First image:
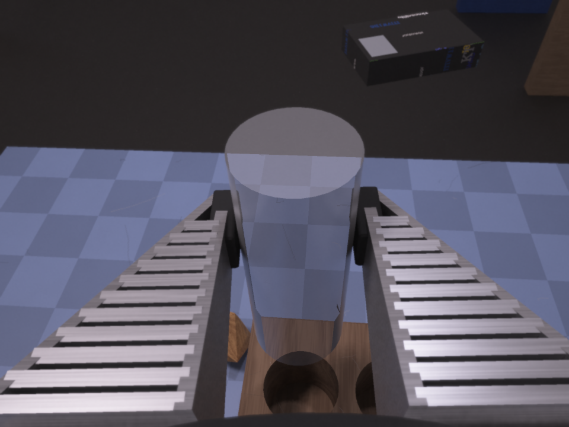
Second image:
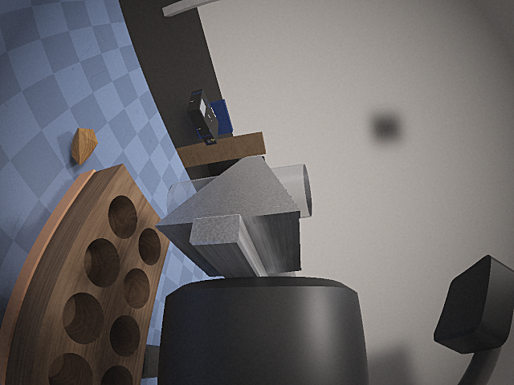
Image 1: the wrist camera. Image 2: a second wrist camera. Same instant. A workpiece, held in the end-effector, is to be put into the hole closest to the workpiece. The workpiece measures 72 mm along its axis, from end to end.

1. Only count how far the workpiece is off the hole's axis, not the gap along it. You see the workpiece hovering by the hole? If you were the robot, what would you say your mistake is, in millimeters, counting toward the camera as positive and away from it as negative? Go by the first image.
-2.8 mm
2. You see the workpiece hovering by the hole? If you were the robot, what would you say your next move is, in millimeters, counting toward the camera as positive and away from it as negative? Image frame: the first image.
+2.8 mm
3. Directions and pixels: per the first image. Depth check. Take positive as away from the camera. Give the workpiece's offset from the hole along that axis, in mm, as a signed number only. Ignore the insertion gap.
+2.8
